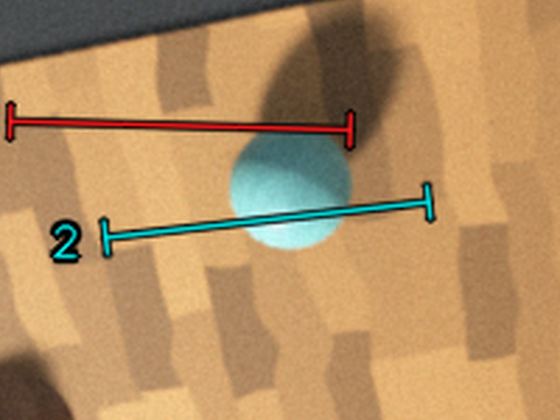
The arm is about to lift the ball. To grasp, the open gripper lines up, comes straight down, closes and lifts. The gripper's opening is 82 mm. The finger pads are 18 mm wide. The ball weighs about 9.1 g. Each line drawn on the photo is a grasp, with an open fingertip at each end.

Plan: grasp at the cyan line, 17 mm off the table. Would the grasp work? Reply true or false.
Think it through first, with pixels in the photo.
Open fingertips: [105, 237] and [428, 202]
Way in: clear.
The fingers overlap it by 14 mm from their tips.
Width at the pads: 29 mm
Once gripped, the pads press on it about 10° from head-on.
Weight: about 9.1 g
Center of mass: [291, 186], 7 mm horizontally from the middle of where it's gripped
The pads can hold that.
Answer: true
